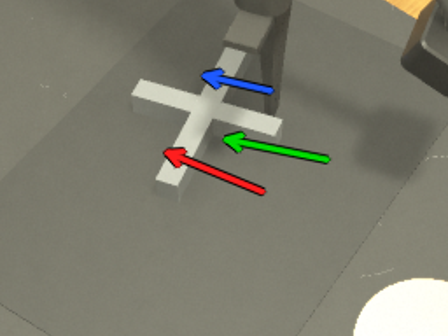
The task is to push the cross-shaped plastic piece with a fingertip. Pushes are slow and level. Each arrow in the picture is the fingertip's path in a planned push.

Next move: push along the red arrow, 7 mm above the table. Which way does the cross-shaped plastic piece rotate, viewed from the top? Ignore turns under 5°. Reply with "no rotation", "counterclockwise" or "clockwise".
clockwise
